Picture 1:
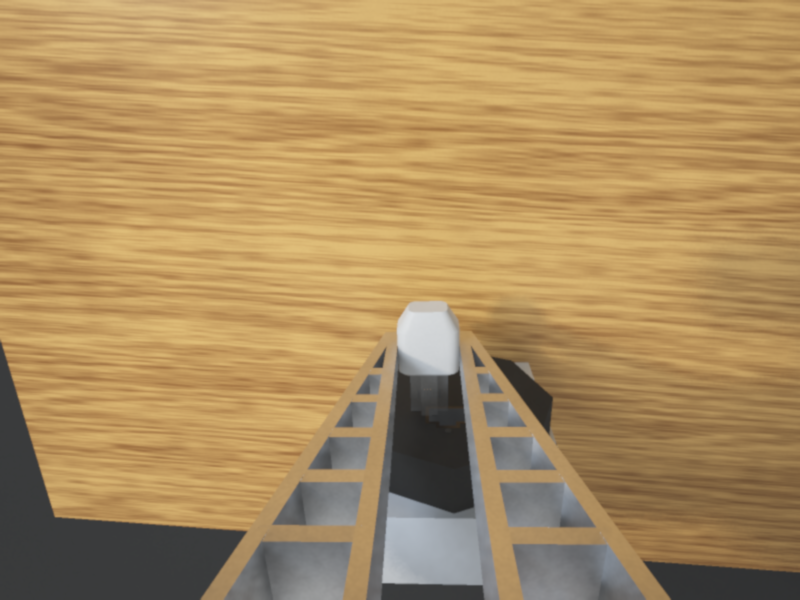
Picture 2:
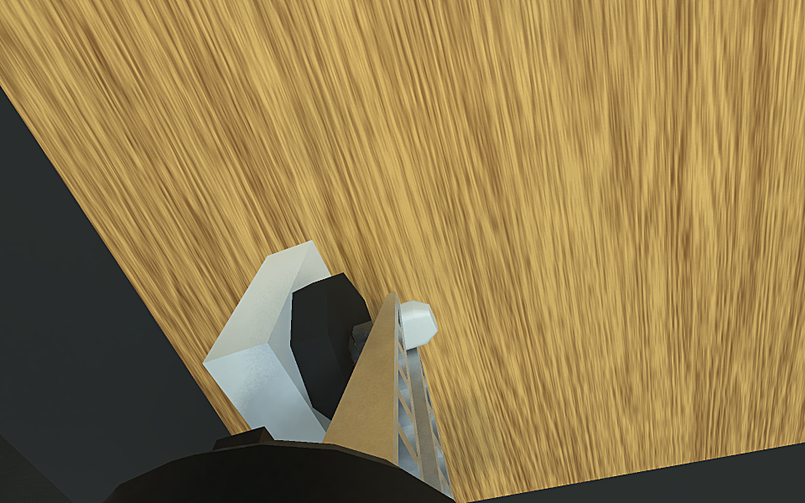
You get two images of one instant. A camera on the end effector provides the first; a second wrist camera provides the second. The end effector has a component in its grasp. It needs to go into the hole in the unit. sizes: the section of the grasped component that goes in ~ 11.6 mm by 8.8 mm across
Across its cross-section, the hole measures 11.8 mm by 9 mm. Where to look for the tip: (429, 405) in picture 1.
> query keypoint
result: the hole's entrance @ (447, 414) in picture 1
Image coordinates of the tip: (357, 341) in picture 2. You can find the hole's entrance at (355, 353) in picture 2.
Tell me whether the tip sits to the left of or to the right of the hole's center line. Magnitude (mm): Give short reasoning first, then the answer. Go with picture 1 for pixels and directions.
Tip at (429, 405), hole at (447, 414)
Gap along the axis ≈ 3.6 mm
Pushed straight in, it lands at (429, 414)
Its miss has a component of 17.8 px to the left
Scale that way ≈ 3.09 px/mm
Offset = 17.8 / 3.09 = 5.8 mm
Answer: 5.8 mm left
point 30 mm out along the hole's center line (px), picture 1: (447, 332)
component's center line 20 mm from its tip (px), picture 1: (428, 351)
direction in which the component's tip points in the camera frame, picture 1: [0.04, 0.92, 0.40]
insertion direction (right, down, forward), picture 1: [0.04, 0.92, 0.40]
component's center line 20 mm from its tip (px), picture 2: (400, 327)
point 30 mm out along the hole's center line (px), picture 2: (418, 333)
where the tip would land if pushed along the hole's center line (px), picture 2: (350, 343)
